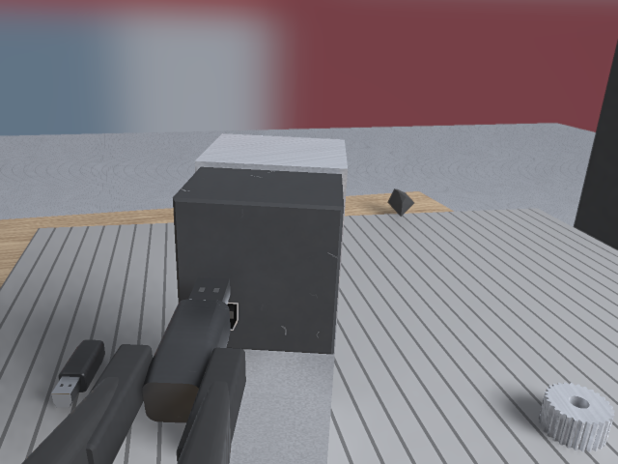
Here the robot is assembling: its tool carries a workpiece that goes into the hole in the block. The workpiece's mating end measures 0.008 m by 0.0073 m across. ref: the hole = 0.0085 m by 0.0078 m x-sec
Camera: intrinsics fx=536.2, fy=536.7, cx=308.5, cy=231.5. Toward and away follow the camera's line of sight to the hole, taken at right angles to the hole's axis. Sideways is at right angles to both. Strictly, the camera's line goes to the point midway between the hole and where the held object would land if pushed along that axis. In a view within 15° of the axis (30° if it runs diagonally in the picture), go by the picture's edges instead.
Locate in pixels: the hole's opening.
(221, 316)
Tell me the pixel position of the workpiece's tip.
(214, 290)
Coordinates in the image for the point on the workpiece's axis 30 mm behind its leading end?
(185, 369)
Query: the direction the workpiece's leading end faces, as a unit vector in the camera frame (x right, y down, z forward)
[0.04, -0.44, 0.90]
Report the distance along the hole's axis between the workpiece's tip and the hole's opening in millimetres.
4.4 mm
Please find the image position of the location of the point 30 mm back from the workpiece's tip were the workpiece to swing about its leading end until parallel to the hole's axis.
(184, 359)
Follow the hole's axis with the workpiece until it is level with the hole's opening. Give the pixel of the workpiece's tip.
(218, 282)
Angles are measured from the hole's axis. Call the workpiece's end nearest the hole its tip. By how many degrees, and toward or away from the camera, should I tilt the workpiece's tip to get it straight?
4 degrees, away from the camera.
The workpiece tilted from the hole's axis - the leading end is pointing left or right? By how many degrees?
Left, 2°
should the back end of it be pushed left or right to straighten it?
left
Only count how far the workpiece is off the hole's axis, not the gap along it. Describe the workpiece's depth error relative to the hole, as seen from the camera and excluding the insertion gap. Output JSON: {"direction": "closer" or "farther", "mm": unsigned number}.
{"direction": "closer", "mm": 9.1}
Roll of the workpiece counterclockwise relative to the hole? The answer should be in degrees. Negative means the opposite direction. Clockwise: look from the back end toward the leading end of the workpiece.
1
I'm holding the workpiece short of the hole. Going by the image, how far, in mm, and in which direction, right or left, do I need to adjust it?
4.0 mm, right
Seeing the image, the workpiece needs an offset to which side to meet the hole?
The right
